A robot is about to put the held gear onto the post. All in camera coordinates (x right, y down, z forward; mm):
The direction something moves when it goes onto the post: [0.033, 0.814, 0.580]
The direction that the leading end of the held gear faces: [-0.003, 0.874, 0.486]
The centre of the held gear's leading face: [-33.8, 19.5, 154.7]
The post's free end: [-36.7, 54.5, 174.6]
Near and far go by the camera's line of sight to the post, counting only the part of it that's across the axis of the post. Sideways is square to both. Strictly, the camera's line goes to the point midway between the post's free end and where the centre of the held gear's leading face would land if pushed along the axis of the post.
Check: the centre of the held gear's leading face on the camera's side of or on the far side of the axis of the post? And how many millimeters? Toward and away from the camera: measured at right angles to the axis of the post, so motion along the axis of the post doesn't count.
2.5 mm to the far side
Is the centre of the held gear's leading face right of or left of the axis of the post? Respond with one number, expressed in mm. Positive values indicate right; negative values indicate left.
5.3
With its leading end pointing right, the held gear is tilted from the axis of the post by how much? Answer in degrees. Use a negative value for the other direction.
-4
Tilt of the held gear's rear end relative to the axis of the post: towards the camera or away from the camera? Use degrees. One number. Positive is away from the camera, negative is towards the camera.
5
